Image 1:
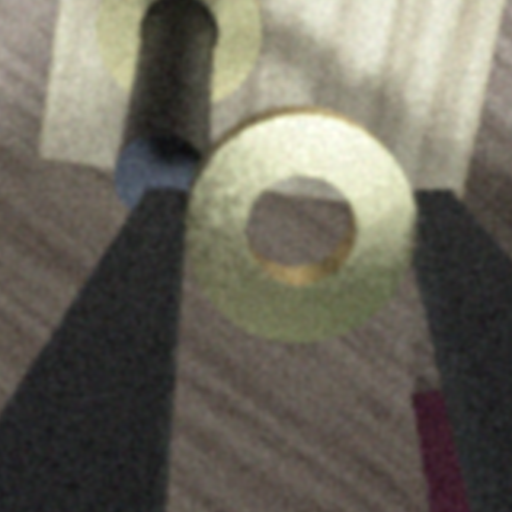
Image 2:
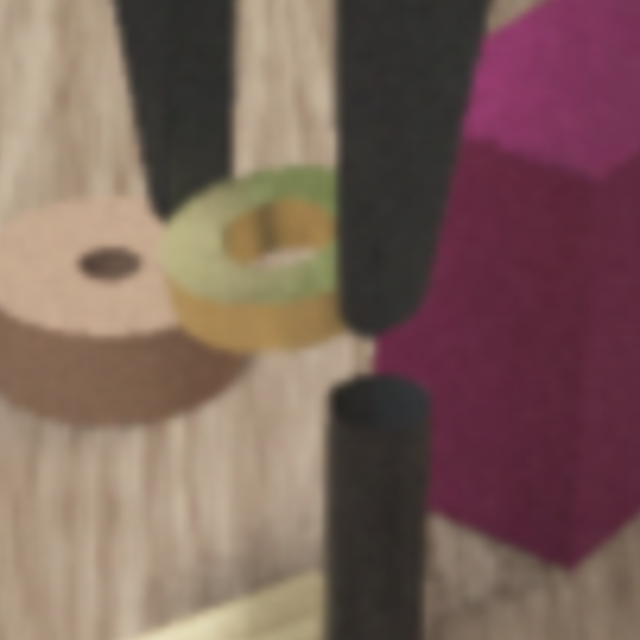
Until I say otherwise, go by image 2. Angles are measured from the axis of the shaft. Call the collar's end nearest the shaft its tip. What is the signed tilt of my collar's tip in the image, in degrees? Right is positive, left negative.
9.3°

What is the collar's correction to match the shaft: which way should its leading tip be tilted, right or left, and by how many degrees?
Left, 9.3 degrees

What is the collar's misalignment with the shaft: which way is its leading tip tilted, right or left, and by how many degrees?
Right, 9.3 degrees

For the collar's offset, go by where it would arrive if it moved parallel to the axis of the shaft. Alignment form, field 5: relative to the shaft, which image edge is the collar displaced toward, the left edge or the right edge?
Left edge

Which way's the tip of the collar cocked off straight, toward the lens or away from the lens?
Away

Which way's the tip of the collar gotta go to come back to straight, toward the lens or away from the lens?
Toward

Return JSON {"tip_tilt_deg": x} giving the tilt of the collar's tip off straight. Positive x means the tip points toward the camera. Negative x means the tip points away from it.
{"tip_tilt_deg": -4.6}

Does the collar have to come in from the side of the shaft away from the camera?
Yes

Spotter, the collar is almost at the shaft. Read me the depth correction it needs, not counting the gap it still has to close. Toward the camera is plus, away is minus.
+10 mm

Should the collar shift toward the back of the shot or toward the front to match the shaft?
Toward the front
